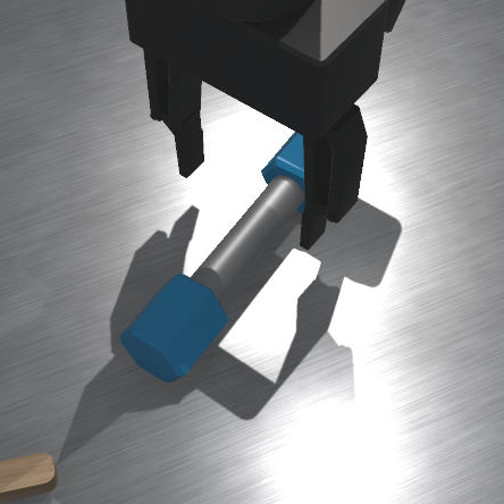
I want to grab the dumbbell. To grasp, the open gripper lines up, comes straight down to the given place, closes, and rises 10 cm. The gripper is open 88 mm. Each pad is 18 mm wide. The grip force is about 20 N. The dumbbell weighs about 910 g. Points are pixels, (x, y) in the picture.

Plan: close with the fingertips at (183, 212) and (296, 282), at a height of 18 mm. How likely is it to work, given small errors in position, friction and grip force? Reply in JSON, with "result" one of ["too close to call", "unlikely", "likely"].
{"result": "likely"}
